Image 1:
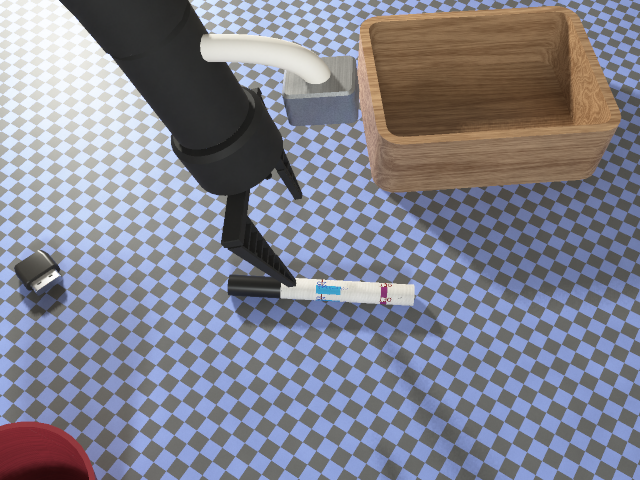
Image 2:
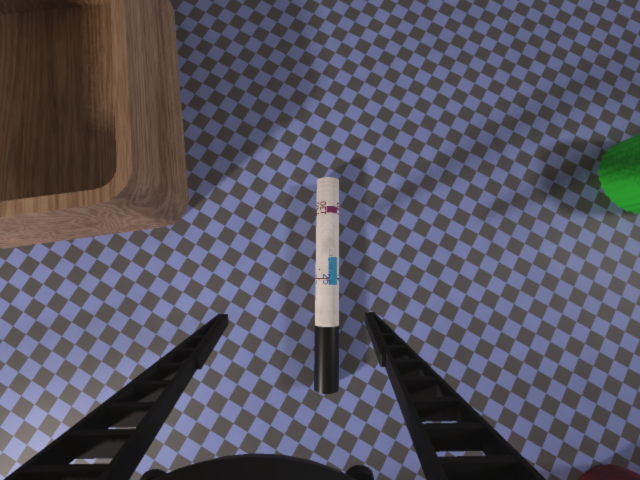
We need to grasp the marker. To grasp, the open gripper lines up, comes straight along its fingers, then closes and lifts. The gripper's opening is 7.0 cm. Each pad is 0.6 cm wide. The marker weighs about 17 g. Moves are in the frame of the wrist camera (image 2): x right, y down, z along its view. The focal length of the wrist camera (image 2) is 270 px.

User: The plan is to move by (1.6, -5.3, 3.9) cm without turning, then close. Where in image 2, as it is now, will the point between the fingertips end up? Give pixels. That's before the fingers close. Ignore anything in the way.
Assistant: (326, 220)

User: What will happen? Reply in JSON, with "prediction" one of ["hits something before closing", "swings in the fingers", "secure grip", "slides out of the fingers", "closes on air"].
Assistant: {"prediction": "closes on air"}
